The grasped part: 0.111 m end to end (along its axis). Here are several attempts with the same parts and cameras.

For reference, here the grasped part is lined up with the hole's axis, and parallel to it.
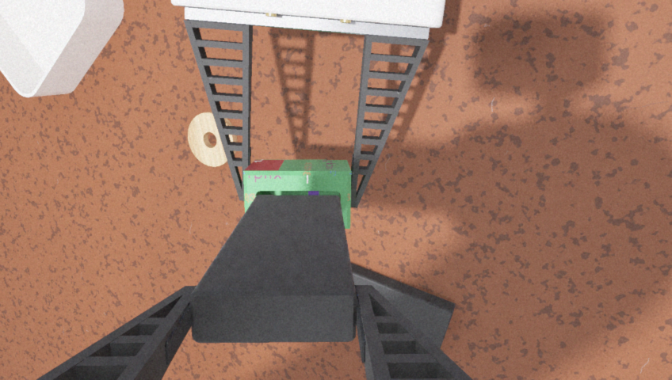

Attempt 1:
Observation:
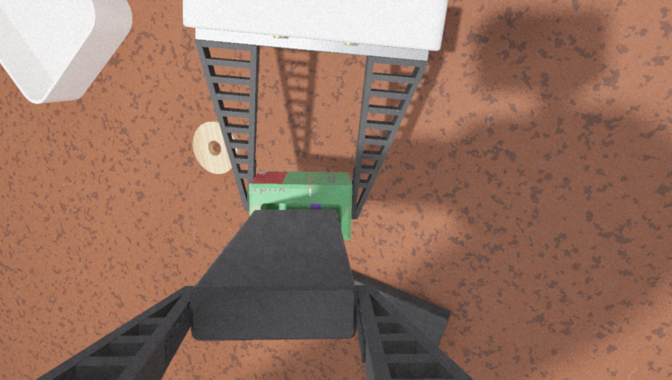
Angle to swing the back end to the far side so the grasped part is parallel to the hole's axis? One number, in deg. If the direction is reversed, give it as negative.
4

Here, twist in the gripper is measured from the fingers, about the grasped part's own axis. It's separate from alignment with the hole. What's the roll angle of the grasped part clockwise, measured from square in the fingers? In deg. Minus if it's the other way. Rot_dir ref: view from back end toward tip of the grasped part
0

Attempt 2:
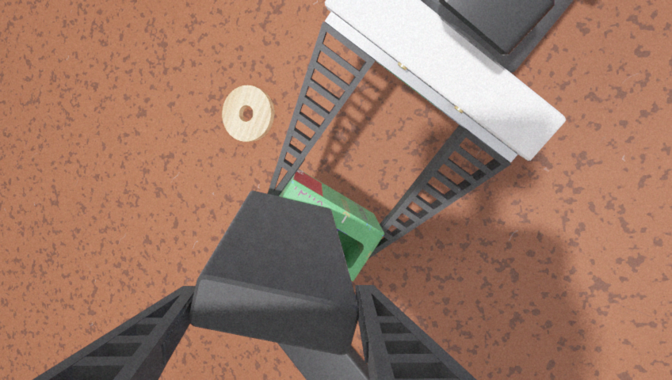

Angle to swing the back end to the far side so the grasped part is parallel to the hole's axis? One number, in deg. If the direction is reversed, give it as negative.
1

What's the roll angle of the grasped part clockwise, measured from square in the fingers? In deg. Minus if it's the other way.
14

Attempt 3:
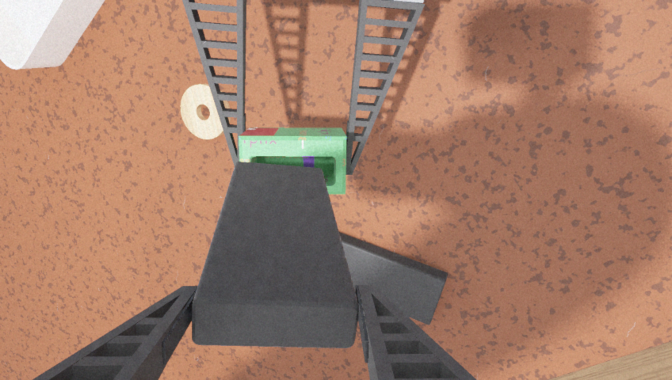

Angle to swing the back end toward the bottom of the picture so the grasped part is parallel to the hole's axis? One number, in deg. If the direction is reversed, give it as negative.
-7

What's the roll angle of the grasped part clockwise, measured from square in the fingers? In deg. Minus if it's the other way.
6

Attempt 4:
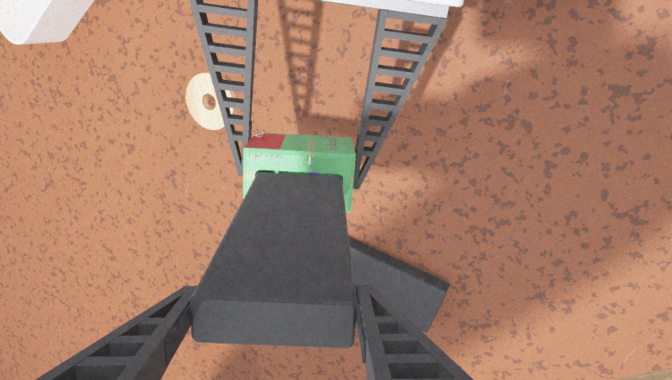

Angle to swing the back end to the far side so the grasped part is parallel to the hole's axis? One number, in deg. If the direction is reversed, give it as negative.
0

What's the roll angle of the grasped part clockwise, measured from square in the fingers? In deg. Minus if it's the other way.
3

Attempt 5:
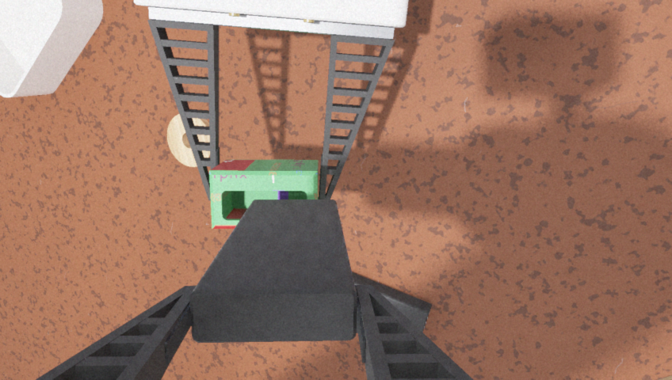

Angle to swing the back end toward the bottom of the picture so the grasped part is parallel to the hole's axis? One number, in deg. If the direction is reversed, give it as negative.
1

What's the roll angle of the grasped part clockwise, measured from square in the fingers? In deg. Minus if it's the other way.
0

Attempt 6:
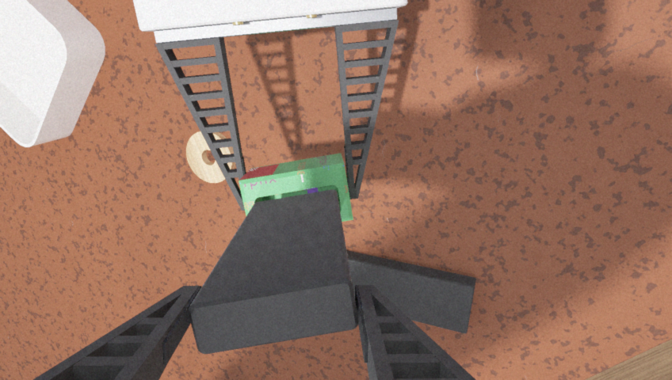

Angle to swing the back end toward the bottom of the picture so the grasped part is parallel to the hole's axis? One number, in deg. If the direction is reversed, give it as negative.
0

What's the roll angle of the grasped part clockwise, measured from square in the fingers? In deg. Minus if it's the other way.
-10
